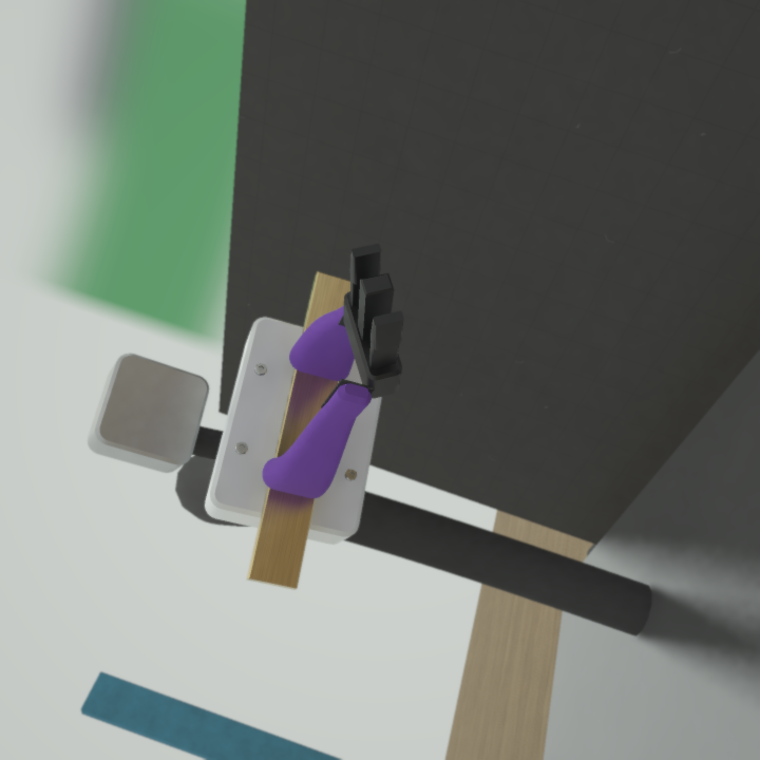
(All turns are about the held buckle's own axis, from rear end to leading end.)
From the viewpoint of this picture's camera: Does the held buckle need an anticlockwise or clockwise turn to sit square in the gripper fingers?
Clockwise
